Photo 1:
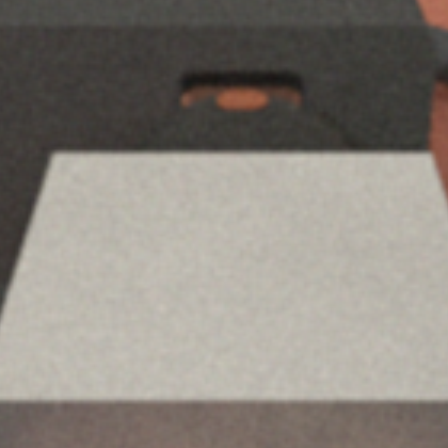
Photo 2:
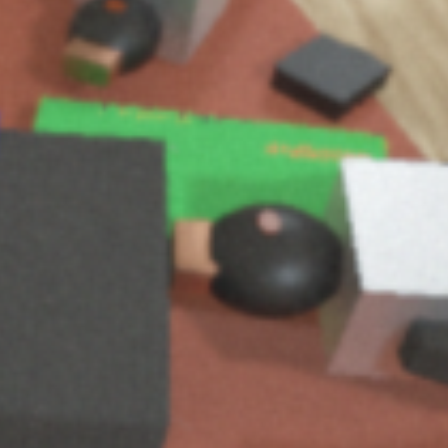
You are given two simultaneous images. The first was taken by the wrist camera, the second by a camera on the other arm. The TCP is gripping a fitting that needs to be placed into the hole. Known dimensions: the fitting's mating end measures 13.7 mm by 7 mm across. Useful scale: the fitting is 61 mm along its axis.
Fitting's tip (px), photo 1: [242, 113]
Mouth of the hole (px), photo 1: [242, 105]
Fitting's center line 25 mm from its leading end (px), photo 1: [242, 231]
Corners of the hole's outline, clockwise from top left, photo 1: [180, 75], [304, 75], [303, 135], [182, 135]
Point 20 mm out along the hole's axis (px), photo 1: [242, 192]
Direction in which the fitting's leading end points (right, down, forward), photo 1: [0.00, -0.40, 0.92]
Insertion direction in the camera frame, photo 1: [0.00, -0.40, 0.92]
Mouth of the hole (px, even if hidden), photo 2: [158, 253]
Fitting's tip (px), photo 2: [171, 253]
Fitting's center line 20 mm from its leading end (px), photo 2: [281, 261]
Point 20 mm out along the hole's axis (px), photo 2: [268, 261]
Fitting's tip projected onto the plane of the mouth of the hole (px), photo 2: [159, 252]
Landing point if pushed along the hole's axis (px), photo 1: [242, 105]
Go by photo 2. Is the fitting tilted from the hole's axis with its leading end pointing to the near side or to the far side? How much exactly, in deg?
0 deg
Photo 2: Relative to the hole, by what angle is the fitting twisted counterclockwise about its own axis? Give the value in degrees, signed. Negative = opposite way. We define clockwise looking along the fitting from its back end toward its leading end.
0
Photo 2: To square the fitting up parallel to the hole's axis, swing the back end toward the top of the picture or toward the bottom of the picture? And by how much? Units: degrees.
0 deg
